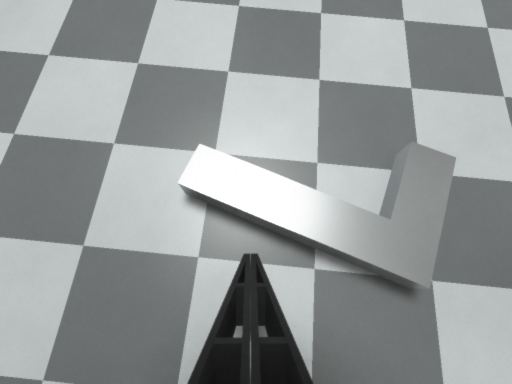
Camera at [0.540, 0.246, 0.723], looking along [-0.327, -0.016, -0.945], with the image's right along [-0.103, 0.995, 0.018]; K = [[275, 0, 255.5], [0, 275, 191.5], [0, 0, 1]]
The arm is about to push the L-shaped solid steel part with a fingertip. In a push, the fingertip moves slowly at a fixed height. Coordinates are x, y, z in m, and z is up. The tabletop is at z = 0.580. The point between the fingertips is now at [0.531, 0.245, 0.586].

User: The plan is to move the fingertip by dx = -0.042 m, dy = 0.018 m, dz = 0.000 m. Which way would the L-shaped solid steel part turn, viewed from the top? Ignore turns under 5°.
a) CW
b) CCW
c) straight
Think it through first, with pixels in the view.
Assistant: The push goes from [250, 267] to [293, 189].
In the view, it goes mostly up.
The center of mass is at [333, 208].
The push's line passes left of the center of mass.
Pushing up, left of the center of mass, turns it clockwise.
Answer: a
